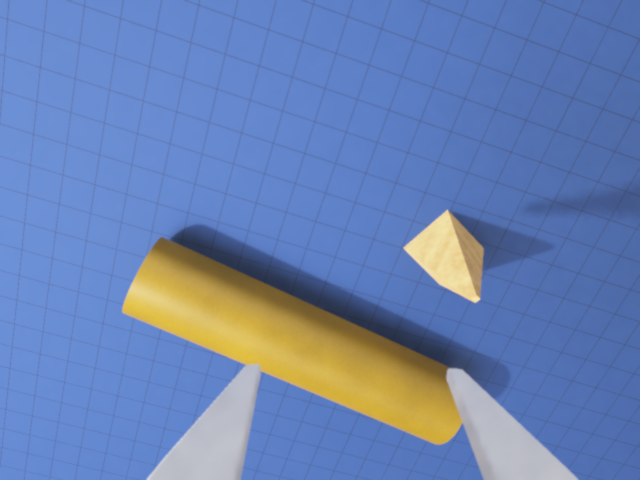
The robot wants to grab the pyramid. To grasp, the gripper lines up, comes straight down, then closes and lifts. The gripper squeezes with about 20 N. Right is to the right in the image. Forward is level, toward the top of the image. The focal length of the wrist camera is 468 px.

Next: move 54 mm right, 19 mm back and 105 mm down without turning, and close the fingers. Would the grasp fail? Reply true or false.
true

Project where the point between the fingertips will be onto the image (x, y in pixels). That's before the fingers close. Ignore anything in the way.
[451, 270]
